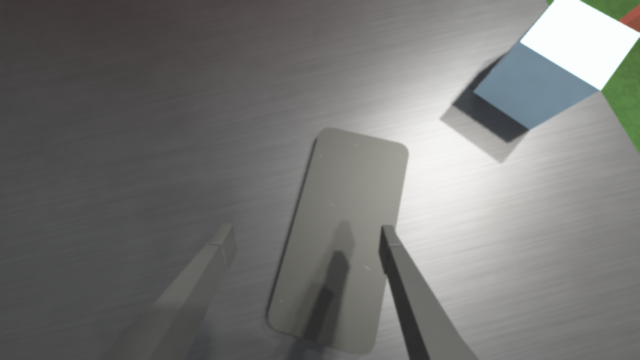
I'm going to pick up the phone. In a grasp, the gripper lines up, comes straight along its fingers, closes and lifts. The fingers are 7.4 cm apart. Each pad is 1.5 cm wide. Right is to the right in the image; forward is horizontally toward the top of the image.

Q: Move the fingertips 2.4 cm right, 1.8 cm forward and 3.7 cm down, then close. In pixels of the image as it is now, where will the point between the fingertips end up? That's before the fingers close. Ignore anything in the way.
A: (347, 212)

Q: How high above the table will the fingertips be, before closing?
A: 1.3 cm

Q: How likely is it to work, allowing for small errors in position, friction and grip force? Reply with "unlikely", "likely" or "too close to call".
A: unlikely
